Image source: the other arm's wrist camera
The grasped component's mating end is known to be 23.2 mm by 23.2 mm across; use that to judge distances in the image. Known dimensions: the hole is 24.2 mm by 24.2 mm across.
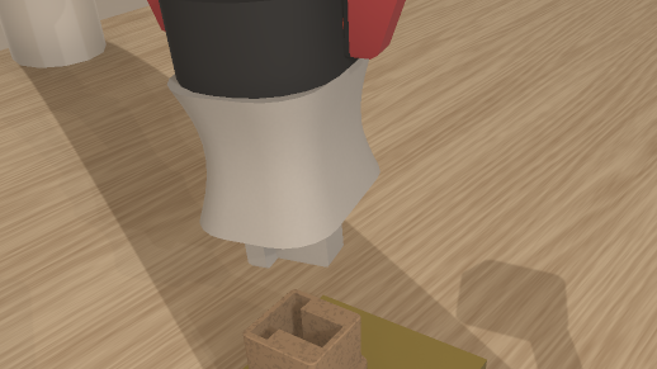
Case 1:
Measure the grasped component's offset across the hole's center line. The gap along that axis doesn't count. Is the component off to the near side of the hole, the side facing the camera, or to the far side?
far

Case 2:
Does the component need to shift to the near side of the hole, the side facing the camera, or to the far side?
near

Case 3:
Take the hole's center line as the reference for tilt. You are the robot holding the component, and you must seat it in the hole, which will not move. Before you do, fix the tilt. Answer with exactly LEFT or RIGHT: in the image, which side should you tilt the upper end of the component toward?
RIGHT

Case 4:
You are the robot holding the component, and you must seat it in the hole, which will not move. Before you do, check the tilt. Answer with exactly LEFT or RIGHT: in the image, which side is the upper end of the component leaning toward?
LEFT

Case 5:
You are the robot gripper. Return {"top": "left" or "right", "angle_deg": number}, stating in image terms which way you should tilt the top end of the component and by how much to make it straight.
{"top": "right", "angle_deg": 2}

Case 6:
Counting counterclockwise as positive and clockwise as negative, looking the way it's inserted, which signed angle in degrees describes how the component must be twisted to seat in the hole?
-10°

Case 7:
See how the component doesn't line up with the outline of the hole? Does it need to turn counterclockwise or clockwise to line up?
clockwise

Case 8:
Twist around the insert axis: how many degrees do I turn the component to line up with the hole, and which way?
10°, clockwise

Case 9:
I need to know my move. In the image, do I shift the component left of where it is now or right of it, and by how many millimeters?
Left of it, 1.6 mm
